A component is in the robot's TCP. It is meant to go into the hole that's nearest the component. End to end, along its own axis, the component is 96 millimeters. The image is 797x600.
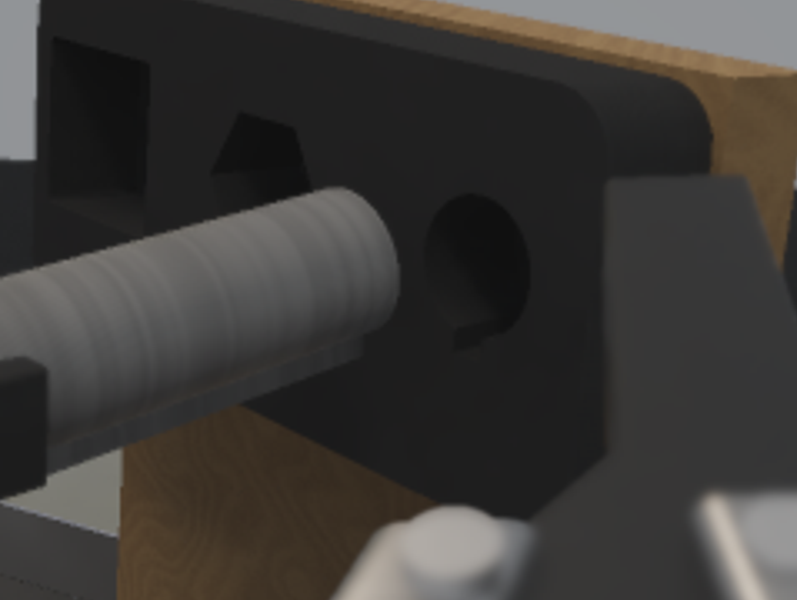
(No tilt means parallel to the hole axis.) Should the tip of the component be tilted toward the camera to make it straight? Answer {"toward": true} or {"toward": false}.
{"toward": false}

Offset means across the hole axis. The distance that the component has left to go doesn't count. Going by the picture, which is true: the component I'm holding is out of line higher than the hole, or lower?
higher

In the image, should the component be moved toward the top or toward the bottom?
Bottom

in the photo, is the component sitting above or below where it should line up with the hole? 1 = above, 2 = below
1

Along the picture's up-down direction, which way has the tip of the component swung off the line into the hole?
Upward

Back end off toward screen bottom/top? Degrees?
Toward screen bottom, 7°

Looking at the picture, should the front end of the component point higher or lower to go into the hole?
lower

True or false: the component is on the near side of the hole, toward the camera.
False

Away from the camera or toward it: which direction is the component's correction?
Toward the camera.
